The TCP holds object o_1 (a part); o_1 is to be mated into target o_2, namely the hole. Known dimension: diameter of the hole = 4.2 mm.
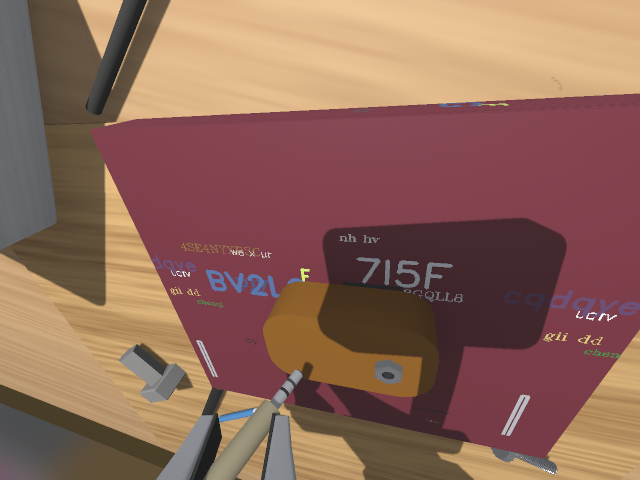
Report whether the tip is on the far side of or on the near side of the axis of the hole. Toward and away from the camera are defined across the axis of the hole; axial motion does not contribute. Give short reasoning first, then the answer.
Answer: Tip at (299, 372), hole at (388, 375)
Gap along the axis ≈ 5.3 mm
Pushed straight in, it lands at (303, 358)
Its miss has a component of 5.0 px to the far side
Scale that way ≈ 1.7 px/mm
Offset = 5.0 / 1.7 = 2.9 mm
So: Far side

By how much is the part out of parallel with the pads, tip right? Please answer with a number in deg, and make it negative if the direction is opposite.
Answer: +33

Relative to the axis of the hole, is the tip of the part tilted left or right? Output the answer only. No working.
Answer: Right
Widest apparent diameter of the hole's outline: 13 px
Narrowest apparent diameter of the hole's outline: 7 px
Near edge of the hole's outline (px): (389, 372)
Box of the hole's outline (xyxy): [381, 371, 394, 379]
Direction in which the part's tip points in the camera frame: [0.55, -0.44, 0.71]
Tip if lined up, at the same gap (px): (387, 390)
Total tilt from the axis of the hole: 20°
